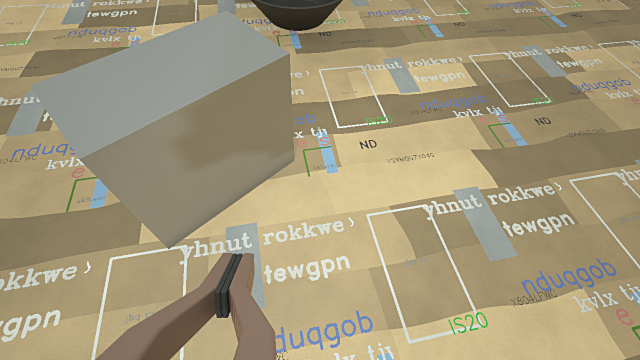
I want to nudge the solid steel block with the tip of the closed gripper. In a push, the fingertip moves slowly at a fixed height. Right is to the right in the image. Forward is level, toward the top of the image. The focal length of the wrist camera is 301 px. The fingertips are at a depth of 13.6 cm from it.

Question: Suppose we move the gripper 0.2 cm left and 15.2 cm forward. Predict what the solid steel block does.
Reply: It slides, and turns counterclockwise by about 30° (seen from above).

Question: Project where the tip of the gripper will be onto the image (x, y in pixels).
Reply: [267, 60]

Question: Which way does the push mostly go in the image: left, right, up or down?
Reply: up
